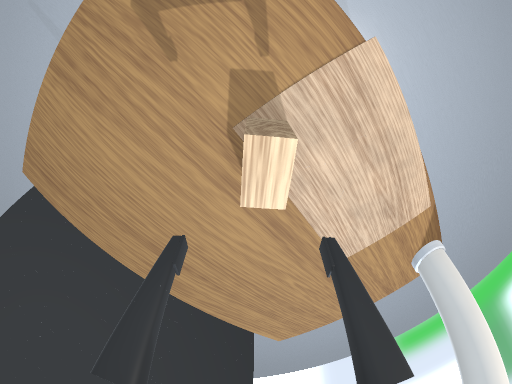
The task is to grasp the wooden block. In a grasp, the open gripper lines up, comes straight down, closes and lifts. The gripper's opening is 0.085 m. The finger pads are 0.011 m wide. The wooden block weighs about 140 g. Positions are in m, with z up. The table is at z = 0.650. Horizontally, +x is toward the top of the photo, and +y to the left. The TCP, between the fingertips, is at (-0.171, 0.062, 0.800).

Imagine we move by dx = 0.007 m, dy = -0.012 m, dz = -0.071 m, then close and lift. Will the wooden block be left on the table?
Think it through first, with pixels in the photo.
Open fingertips: (219, 178) and (315, 179)
Their height above the table: 0.079 m
Way in: clear.
Between the pads: nothing. They close 0.009 m short of it.
Answer: Yes.
